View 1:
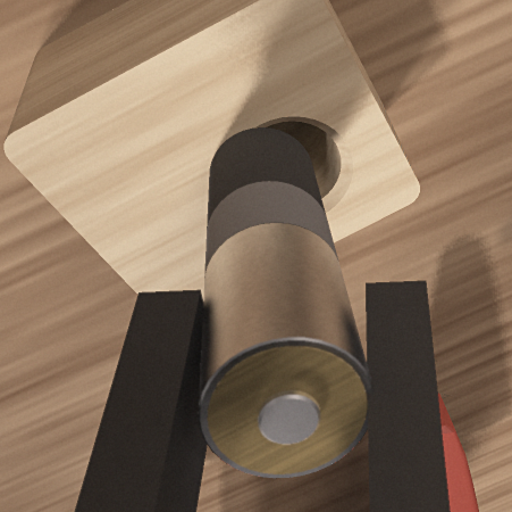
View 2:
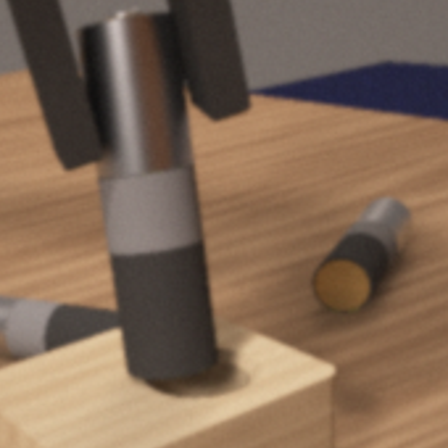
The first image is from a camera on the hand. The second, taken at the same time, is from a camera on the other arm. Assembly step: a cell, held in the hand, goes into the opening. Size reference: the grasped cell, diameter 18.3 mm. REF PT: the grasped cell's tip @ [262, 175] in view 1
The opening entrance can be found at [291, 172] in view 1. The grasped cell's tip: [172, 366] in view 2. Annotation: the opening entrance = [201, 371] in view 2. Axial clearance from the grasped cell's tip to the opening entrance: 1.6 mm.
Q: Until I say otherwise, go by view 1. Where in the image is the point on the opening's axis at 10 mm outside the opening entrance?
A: [298, 203]

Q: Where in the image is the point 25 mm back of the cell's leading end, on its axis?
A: [269, 239]

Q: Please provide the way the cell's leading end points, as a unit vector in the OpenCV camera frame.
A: [-0.20, -0.44, 0.88]

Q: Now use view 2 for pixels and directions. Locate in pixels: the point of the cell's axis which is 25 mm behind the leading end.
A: [155, 240]

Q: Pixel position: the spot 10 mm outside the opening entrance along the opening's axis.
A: [197, 324]

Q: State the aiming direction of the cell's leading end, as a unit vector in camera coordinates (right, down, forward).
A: [0.16, 0.96, 0.25]

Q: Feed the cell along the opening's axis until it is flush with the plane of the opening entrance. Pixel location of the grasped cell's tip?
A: [173, 373]

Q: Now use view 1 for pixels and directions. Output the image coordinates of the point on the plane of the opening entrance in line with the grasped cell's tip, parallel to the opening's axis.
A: [261, 171]

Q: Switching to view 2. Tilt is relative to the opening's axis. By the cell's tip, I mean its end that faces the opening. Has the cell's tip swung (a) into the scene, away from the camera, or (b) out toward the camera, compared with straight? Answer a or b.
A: b

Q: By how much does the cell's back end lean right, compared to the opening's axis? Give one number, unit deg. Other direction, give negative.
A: -3

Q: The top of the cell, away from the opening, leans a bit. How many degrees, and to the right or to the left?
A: 3° to the left

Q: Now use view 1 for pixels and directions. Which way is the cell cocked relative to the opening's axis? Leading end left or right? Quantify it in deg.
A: 1 degree right
